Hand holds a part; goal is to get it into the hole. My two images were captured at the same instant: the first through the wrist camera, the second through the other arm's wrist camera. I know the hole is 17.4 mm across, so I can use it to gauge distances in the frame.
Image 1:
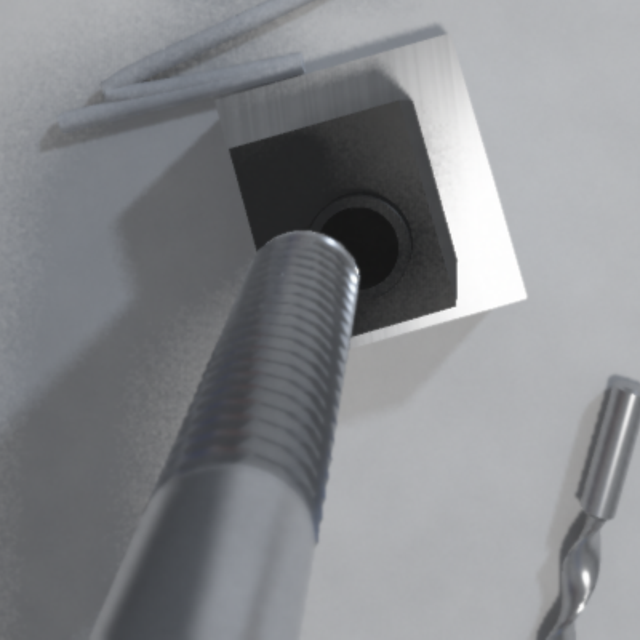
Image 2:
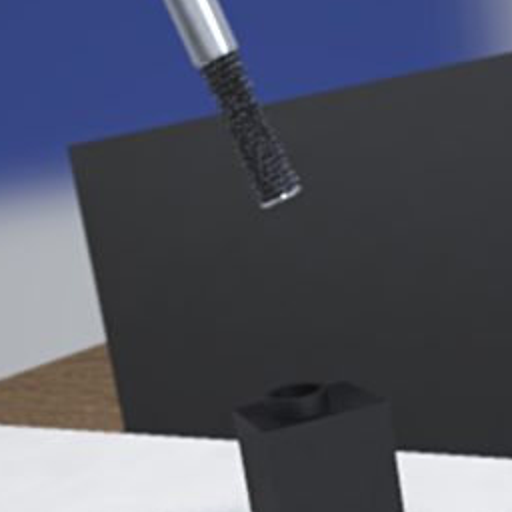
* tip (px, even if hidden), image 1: [304, 280]
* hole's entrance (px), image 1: [357, 248]
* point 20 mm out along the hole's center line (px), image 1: [346, 264]
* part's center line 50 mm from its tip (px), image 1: [230, 530]
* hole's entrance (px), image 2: [296, 390]
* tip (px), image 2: [281, 198]
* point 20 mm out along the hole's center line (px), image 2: [287, 336]
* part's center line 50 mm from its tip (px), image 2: [218, 61]
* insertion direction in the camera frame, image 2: [0.16, 0.97, 0.18]
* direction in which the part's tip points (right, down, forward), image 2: [0.42, 0.88, 0.20]
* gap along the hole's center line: 68.4 mm
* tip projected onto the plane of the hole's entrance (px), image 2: [312, 388]
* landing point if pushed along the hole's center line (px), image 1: [356, 220]
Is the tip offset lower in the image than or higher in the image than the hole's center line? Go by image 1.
higher
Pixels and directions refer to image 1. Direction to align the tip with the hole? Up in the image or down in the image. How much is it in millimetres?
down, 5.8 mm
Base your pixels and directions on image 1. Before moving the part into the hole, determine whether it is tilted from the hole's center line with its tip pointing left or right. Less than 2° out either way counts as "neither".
neither
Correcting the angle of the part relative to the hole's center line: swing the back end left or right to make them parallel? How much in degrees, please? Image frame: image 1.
left, 1°
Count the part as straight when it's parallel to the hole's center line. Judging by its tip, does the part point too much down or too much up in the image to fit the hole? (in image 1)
up
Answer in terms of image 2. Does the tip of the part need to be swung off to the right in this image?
No.
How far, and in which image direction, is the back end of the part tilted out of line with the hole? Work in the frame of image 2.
16° to the left
